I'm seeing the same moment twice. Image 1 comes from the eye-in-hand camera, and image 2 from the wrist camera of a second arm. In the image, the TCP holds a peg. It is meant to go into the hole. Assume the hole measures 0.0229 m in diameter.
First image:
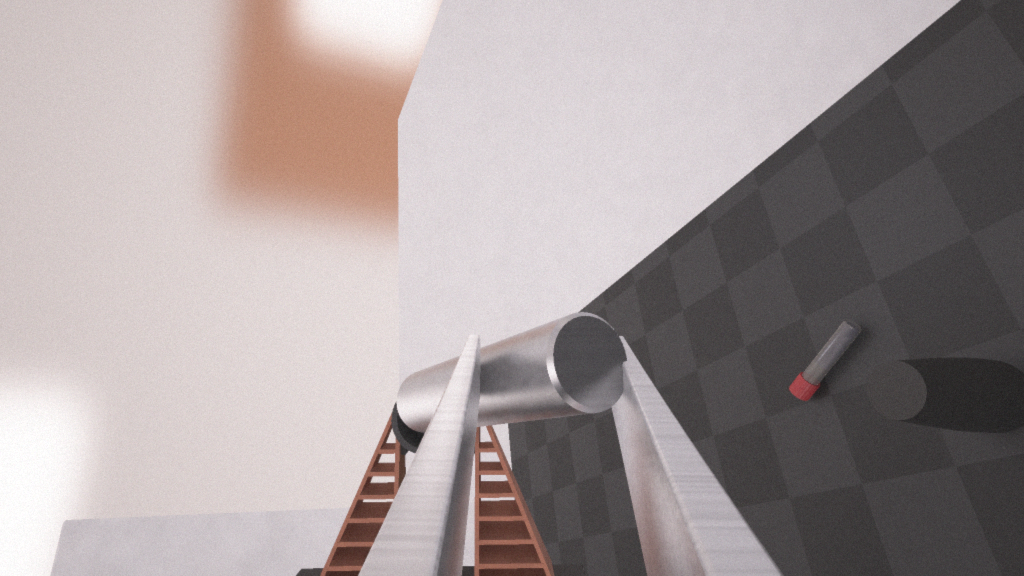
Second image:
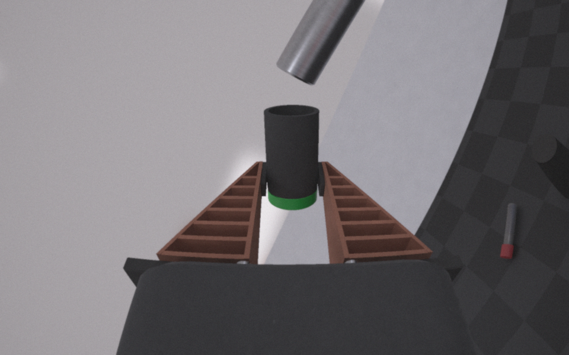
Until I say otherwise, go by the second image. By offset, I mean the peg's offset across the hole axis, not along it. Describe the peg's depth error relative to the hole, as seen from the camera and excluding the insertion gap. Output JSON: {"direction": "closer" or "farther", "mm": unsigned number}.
{"direction": "farther", "mm": 4.8}

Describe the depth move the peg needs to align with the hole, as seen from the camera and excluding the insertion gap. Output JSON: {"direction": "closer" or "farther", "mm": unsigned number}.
{"direction": "closer", "mm": 4.8}

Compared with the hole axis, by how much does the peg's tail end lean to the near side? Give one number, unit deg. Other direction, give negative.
-1

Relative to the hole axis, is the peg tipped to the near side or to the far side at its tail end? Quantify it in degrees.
1 degree to the far side
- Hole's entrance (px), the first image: (427, 417)
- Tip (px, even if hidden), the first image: (425, 401)
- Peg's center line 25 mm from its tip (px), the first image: (454, 394)
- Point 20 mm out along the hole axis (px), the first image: (418, 414)
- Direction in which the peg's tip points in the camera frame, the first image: [-0.49, 0.25, 0.83]
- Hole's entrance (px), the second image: (291, 110)
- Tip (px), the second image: (294, 75)
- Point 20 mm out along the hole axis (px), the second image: (290, 69)
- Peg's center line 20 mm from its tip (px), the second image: (314, 41)
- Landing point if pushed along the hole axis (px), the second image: (294, 108)
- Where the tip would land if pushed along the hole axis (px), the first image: (432, 405)
